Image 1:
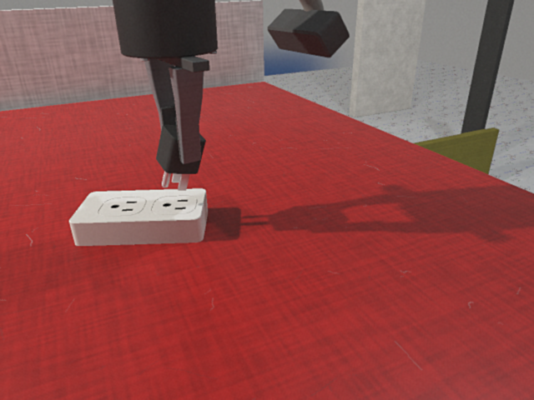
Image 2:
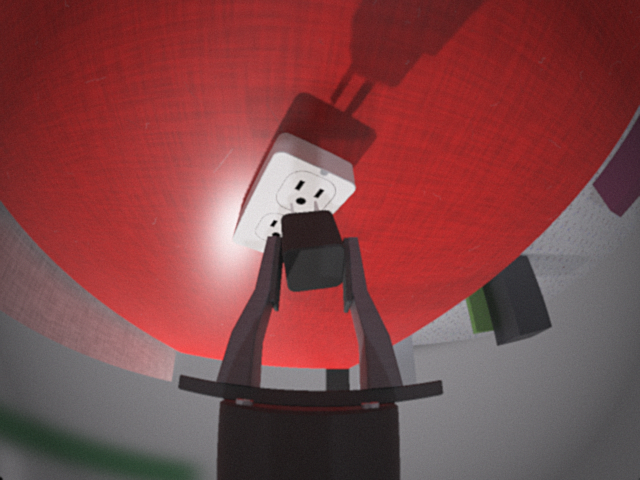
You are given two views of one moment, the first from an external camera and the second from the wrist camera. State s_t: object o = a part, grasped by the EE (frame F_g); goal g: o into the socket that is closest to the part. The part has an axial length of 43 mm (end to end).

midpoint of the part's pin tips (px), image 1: (172, 186)
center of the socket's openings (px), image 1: (174, 204)
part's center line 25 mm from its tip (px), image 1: (179, 156)
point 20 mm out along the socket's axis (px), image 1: (171, 180)
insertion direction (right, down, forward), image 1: [0.02, 0.89, 0.45]
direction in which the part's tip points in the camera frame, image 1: [-0.28, 0.85, 0.44]
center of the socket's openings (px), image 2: (305, 195)
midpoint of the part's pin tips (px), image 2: (303, 214)
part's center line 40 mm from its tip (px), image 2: (314, 265)
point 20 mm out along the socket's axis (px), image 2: (303, 220)
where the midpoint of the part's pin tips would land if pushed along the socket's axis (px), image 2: (305, 195)
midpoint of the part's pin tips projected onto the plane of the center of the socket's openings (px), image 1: (174, 204)
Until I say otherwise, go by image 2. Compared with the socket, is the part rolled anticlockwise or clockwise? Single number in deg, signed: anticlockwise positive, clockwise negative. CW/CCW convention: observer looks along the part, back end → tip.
29
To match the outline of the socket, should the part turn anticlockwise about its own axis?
no
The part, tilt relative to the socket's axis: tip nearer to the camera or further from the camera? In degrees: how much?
further, 16°
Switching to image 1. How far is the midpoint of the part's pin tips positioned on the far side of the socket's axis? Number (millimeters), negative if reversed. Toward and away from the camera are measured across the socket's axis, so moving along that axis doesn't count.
0.1
